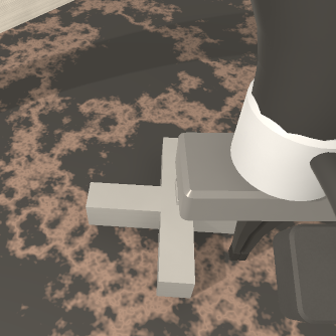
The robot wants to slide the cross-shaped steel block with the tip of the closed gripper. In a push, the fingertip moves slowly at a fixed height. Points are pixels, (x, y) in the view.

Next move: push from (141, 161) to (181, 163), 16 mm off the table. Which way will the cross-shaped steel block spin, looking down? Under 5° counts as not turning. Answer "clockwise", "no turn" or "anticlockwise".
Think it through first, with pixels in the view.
In the view, it goes mostly right.
The center of mass is at (175, 208).
The push's line passes above the center of mass.
Pushing right, above the center of mass, turns it clockwise.
Answer: clockwise
